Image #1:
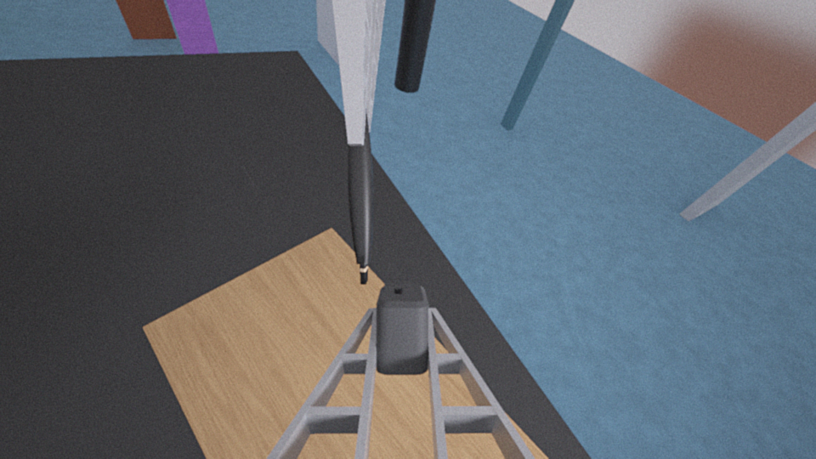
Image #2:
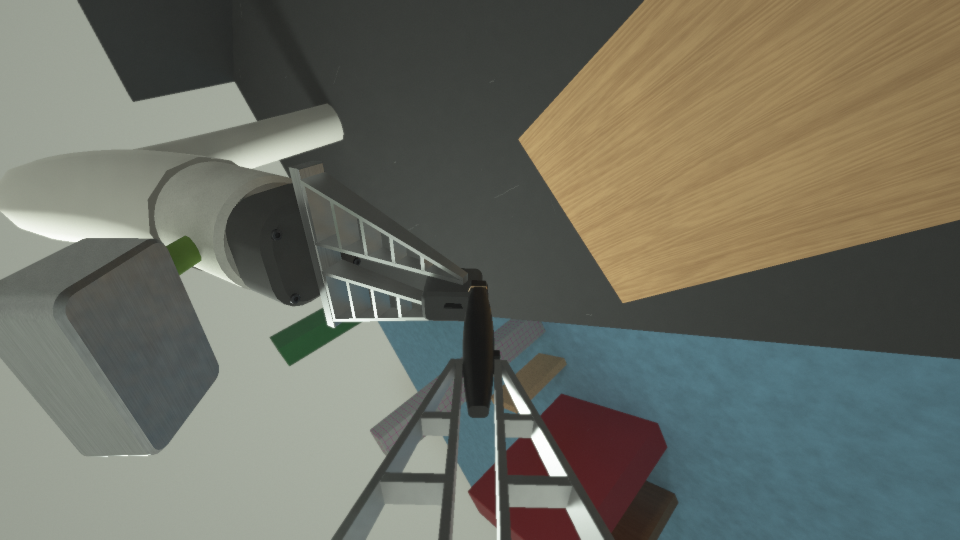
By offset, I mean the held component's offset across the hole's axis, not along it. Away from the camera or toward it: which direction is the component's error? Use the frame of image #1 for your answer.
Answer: Away from the camera.

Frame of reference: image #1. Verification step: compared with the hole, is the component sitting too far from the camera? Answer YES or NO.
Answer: YES

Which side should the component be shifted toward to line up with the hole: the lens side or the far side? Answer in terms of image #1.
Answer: the lens side

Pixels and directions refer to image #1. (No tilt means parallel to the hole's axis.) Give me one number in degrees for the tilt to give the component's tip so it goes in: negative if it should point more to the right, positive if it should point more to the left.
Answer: +2°

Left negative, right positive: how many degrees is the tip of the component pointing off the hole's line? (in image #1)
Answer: 2°

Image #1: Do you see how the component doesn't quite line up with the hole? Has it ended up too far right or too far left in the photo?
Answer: It's ended up too far left.

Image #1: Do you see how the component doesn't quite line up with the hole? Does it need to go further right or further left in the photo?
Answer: It needs to go further right.

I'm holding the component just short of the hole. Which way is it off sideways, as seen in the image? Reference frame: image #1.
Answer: Left.
